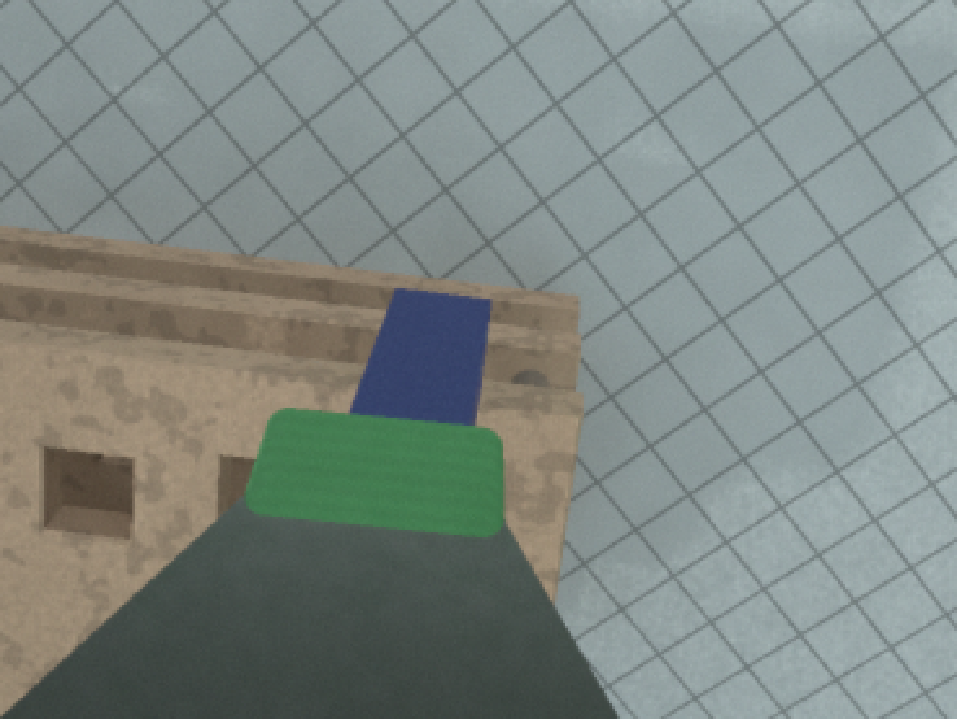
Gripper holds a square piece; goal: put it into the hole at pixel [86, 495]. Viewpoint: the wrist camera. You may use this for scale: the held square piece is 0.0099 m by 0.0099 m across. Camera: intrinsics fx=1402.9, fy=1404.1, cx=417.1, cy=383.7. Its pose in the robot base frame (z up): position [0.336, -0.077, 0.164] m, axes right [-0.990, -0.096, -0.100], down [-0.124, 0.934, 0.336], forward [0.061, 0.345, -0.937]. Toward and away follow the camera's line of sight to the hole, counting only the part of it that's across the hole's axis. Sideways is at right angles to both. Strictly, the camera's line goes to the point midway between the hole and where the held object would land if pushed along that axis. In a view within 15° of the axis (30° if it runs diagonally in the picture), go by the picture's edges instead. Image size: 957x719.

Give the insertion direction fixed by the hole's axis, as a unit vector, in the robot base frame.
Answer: [0.00, 0.00, -1.00]
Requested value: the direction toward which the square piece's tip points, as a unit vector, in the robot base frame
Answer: [0.00, -0.05, -1.00]
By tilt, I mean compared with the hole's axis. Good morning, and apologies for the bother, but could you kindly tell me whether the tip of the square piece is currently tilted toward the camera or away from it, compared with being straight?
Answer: Toward
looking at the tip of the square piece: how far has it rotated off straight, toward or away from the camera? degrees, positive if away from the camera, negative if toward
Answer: -3°
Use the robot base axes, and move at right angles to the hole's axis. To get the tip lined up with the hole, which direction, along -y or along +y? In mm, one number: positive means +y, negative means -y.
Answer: 24
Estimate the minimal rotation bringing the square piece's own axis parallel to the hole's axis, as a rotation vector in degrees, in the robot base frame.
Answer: [3, 0, 0]
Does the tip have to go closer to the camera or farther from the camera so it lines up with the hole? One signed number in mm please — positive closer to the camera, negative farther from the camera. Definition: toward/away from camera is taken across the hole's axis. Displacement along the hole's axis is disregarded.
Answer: -37
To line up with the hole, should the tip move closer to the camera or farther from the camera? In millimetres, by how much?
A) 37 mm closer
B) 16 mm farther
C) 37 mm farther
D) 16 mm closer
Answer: C
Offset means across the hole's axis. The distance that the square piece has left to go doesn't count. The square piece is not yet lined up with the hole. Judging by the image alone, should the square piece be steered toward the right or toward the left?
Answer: Toward the left
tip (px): (439, 338)
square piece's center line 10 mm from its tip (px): (429, 375)
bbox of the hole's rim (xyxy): [42, 448, 132, 542]
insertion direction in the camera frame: [0.10, -0.34, 0.94]
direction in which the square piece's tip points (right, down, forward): [0.11, -0.38, 0.92]
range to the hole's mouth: 16.2 cm
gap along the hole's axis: 2 mm
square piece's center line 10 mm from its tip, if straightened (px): (430, 370)
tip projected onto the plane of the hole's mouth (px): (440, 332)
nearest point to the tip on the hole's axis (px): (80, 503)
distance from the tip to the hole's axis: 45 mm
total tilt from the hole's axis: 3 degrees
